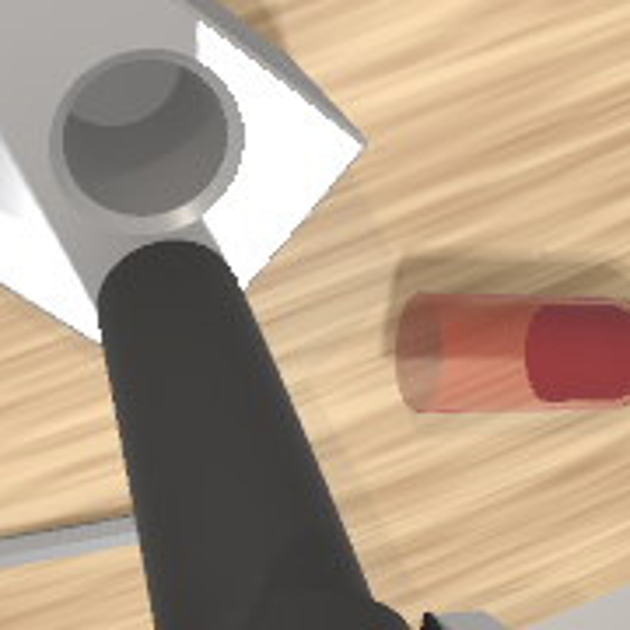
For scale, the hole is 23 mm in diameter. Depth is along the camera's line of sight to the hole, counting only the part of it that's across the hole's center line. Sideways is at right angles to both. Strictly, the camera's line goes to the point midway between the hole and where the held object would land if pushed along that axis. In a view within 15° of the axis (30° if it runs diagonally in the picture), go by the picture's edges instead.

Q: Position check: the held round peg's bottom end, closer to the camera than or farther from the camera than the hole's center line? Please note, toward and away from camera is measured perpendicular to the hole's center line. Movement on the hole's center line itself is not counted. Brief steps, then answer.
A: Leading end at (167, 299), hole at (148, 144)
Gap along the axis ≈ 2.3 mm
Pushed straight in, it lands at (164, 291)
Its miss has a component of 144.0 px farther from the camera
Scale that way ≈ 6.46 px/mm
Offset = 144.0 / 6.46 = 22.3 mm
Final answer: Farther
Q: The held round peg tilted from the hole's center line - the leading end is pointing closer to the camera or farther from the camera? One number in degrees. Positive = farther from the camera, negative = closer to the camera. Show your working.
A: Leading end at (167, 299)
50 mm back along its center line: (237, 528)
If it were straight, that would be at (237, 528)
The difference has a component of 0.0 px closer to the camera
At about 6.98 px/mm, that's 0.0 / 6.98 = 0.0 mm
Its rear end leans asin(0.0 / 50) = 0° that way
Final answer: 0
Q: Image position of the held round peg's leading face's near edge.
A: (149, 250)
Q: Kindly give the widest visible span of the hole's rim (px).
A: 169
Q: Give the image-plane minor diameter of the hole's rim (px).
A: 156
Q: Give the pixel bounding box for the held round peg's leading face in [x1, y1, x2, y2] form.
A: [108, 246, 224, 349]
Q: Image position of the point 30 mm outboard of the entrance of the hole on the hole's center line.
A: (186, 240)
